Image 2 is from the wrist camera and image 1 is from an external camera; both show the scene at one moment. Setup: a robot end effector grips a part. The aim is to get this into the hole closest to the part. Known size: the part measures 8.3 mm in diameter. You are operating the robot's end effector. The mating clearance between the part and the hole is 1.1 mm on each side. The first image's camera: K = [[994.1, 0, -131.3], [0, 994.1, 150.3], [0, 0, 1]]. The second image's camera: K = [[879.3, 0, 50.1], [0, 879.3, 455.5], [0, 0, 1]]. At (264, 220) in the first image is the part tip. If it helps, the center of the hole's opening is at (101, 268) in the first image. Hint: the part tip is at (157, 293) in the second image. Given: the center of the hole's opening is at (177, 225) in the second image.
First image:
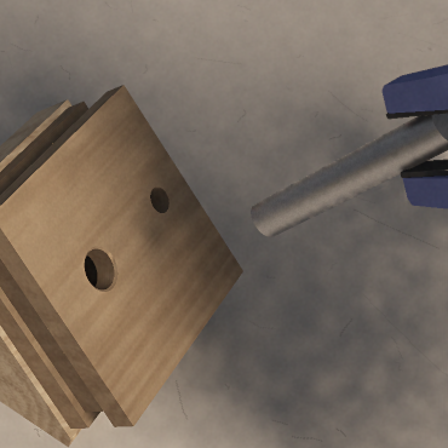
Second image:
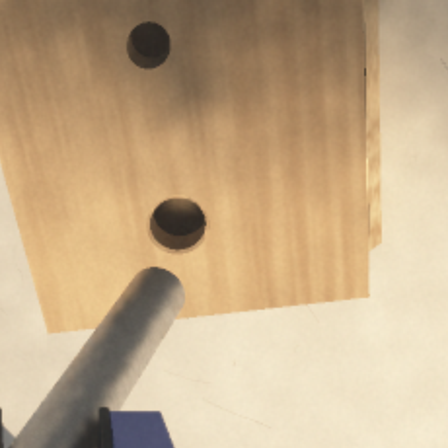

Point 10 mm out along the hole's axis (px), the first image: (130, 262)
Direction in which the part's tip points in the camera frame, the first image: [-0.46, 0.45, 0.77]
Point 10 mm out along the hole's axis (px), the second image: (173, 250)
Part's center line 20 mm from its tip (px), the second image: (110, 363)
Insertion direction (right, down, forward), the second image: [0.18, -0.63, 0.75]
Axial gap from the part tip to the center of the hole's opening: 43.1 mm
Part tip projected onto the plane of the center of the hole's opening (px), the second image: (178, 175)
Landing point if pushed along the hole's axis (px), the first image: (122, 252)
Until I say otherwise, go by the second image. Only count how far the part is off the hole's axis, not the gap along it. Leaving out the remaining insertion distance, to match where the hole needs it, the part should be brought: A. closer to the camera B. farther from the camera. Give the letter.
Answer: B
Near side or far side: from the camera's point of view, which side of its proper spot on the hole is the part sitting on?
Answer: Near side
